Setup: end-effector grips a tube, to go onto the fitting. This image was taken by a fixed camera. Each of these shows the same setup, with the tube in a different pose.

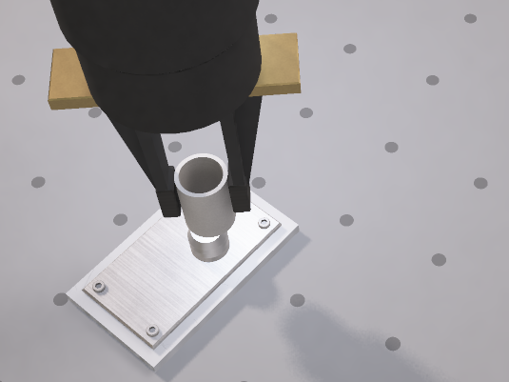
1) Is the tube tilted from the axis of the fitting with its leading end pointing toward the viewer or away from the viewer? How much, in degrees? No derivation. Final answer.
0 deg
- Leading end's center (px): (210, 216)
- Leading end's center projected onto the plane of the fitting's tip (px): (214, 232)

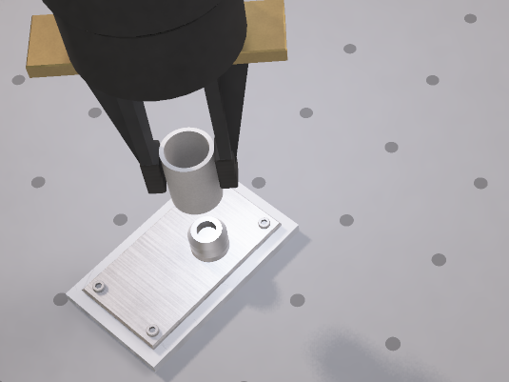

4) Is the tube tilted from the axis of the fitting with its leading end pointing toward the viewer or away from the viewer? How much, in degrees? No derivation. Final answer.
0 deg
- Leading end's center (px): (197, 193)
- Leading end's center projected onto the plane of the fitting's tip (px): (206, 229)

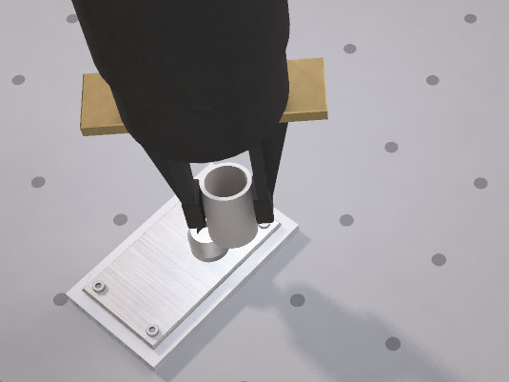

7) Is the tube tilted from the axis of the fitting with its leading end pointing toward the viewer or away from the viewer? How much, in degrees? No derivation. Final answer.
Toward, 8 deg
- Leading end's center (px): (233, 229)
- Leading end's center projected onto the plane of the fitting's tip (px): (234, 234)

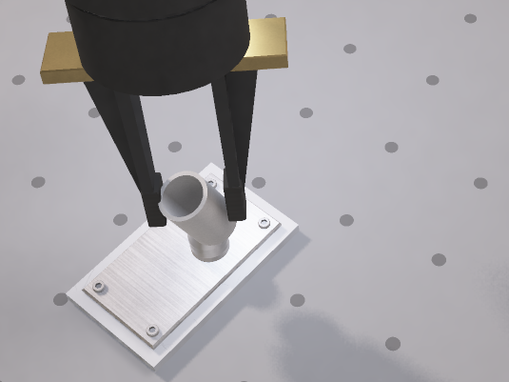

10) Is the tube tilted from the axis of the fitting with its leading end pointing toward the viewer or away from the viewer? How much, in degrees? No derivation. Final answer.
Away, 7 deg
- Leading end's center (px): (213, 221)
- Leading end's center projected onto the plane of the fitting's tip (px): (217, 237)

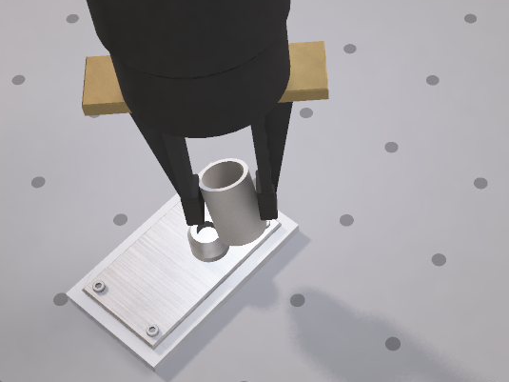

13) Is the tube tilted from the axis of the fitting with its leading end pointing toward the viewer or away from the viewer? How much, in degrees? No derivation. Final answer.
Toward, 19 deg
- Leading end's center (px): (242, 229)
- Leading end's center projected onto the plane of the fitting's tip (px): (243, 236)

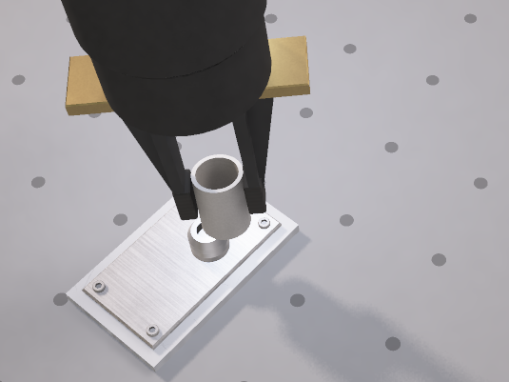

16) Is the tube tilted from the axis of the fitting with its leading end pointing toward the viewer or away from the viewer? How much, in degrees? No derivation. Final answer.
Toward, 8 deg
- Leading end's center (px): (226, 221)
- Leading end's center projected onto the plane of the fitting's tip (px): (227, 226)

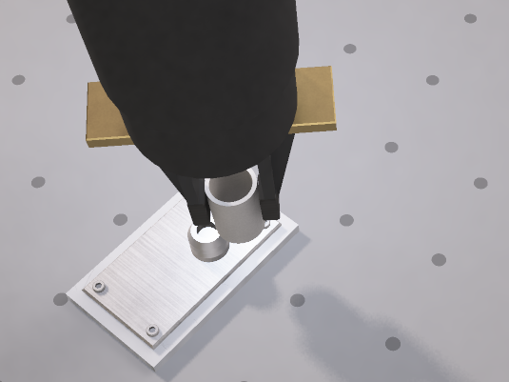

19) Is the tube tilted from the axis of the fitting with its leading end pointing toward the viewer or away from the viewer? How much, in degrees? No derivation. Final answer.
Away, 1 deg
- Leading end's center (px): (240, 222)
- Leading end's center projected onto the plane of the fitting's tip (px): (242, 229)

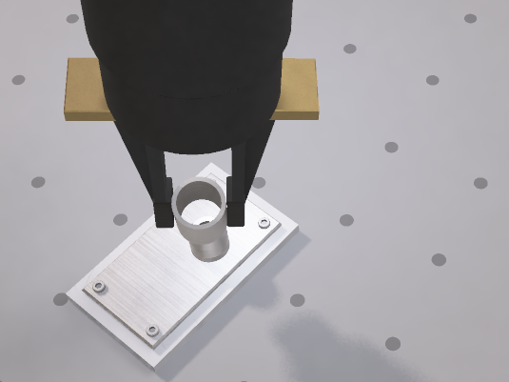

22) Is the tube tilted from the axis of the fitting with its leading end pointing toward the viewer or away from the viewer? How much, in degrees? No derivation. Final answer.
Away, 21 deg
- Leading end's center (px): (202, 219)
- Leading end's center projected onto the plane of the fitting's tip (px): (205, 235)
